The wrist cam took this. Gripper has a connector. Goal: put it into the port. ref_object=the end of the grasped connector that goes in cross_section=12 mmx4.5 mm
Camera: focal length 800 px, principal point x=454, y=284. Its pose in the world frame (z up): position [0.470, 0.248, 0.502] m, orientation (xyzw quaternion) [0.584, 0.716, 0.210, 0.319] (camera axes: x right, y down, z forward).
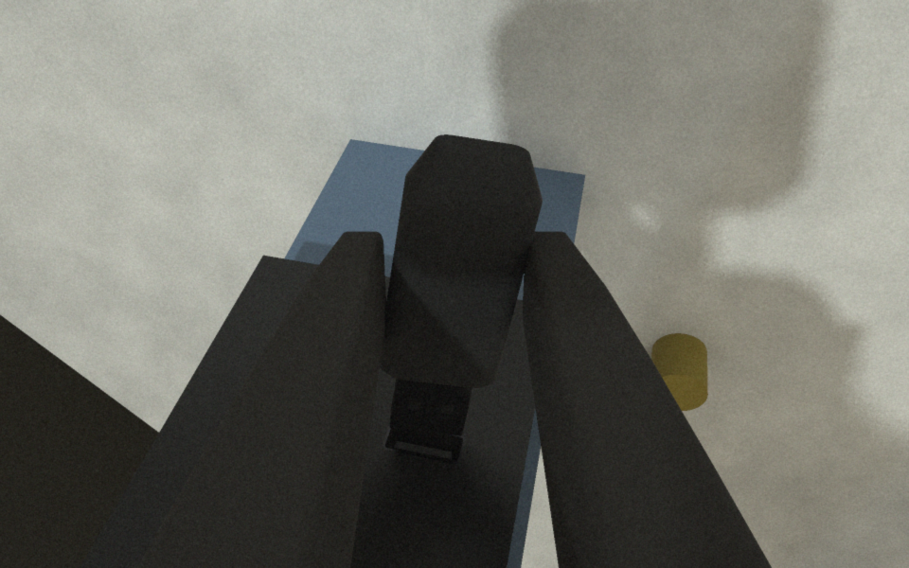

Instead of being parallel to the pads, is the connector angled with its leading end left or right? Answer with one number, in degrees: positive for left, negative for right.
10
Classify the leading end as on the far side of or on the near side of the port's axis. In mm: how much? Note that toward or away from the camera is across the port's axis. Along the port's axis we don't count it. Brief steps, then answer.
Leading end at x=425, y=423, port at x=424, y=442
Gap along the axis ≈ 3.7 mm
Pushed straight in, it lands at x=425, y=436
Its miss has a component of 6.2 px to the far side
Scale that way ≈ 4.95 px/mm
Offset = 6.2 / 4.95 = 1.3 mm
Answer: Far side, 1.3 mm
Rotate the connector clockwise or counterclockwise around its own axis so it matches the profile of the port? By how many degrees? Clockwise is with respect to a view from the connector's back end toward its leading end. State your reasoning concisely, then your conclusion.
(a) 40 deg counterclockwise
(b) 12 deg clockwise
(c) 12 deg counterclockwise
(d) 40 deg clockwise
Across its leading end, its midline runs from x=389, y=419 to x=461, y=427
Matched to the port, that would run from x=391, y=414 to x=460, y=432
So it's rolled about 12° counterclockwise
Answer: b
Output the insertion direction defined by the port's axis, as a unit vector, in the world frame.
[1.00, 0.08, 0.00]
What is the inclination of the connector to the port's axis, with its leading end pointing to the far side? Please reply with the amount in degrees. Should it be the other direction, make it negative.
-10
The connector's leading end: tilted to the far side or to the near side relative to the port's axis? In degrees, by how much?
Near side, 10 deg
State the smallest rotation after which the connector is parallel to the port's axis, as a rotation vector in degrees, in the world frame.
[-1, 11, 6]
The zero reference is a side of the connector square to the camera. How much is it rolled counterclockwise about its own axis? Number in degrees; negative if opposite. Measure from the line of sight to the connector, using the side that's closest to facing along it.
8
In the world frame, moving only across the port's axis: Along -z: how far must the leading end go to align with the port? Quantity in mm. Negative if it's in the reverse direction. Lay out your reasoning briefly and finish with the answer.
Move right ≈ -0.2 mm, along [-0.08, 0.97, -0.23]
Move to the far side ≈ -1.2 mm, along [0.02, -0.23, -0.97]
z: -0.2 × -0.23 + -1.2 × -0.97 = 1.2 mm
Answer: -1.2
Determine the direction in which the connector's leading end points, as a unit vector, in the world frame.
[0.98, -0.02, 0.20]
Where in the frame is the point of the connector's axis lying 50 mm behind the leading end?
x=482, y=148
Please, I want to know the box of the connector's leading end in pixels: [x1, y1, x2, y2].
[389, 410, 461, 437]
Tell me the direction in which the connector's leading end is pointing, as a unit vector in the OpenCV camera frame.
[-0.17, 0.82, 0.55]
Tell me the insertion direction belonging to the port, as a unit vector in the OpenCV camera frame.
[-0.03, 0.72, 0.69]
